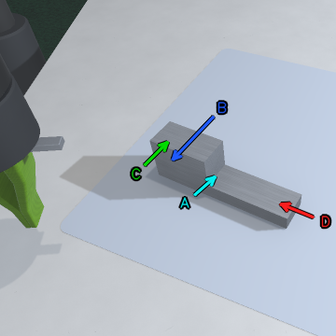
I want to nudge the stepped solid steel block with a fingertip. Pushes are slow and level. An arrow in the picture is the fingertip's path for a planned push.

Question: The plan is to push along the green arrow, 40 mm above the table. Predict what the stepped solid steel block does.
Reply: It slides, and turns clockwise by about 15° (seen from above).
